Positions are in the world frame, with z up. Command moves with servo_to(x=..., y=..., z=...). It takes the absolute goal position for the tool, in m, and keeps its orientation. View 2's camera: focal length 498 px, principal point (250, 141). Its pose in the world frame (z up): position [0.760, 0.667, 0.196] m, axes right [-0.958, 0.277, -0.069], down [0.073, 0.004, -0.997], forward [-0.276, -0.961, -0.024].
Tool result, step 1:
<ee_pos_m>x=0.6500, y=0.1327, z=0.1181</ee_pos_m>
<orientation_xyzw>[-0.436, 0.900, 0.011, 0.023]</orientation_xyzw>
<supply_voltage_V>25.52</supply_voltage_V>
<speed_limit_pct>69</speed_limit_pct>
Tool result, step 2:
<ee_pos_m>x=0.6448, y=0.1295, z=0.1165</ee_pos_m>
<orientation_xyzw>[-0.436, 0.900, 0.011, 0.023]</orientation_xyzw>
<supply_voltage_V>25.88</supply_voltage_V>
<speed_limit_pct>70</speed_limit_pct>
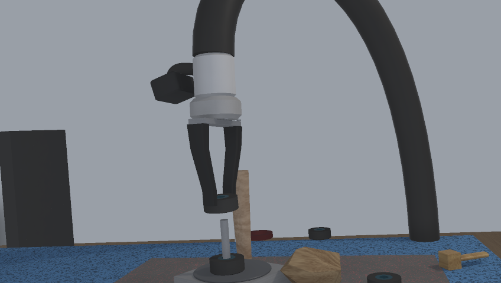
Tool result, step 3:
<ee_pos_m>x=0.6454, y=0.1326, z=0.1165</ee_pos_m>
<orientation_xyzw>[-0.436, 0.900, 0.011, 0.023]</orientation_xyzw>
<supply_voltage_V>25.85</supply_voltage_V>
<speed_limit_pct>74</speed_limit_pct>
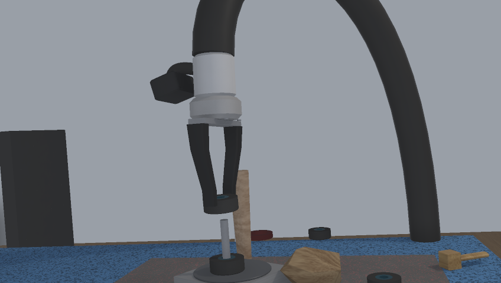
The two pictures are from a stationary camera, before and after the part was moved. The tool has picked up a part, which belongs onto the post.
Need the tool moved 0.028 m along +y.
servo_to(x=0.6454, y=0.1606, z=0.1165)
